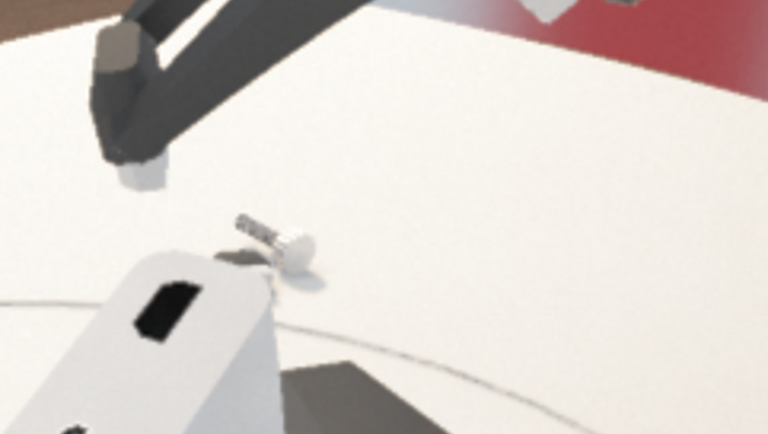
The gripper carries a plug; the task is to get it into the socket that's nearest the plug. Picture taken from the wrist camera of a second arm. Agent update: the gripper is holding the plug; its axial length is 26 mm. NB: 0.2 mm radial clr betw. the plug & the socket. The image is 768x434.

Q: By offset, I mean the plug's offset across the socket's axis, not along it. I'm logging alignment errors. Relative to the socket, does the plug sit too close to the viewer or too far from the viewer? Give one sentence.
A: It sits too close to the viewer.
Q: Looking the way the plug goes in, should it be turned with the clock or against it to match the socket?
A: With it
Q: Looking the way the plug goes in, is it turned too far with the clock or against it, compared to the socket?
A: Against it
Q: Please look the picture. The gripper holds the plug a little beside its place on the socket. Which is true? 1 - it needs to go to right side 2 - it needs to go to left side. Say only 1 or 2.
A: 2
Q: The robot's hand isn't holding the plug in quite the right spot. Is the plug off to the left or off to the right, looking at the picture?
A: It's off to the right.
